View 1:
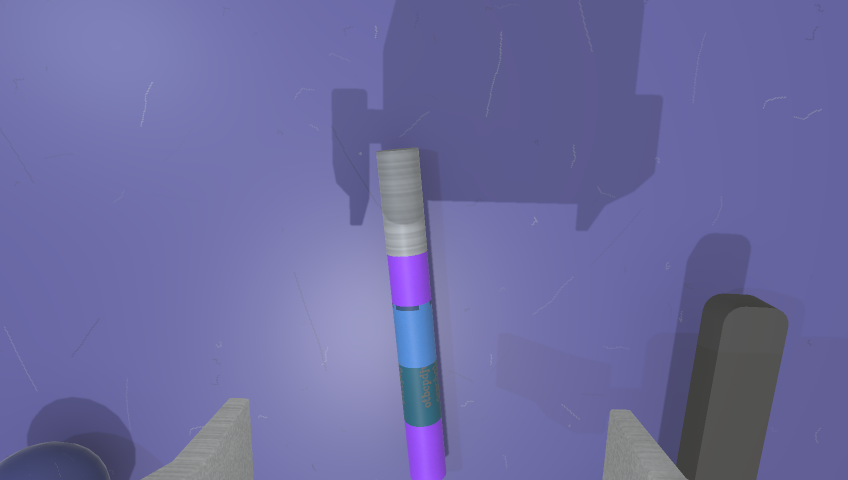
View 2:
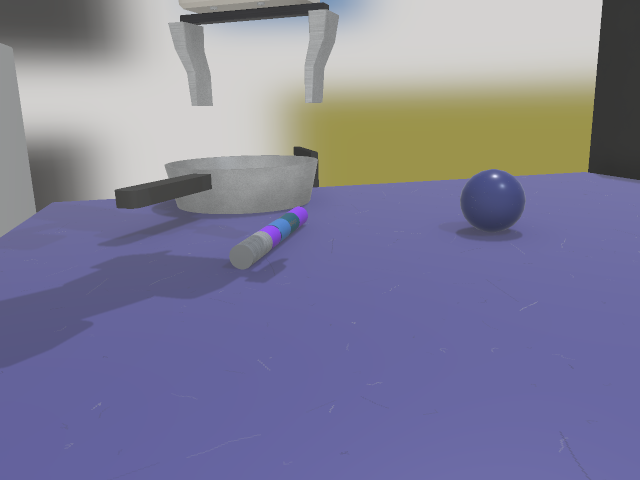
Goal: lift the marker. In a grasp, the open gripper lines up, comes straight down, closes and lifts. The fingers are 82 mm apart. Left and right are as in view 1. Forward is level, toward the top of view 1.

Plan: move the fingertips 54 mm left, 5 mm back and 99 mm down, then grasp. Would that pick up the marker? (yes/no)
no
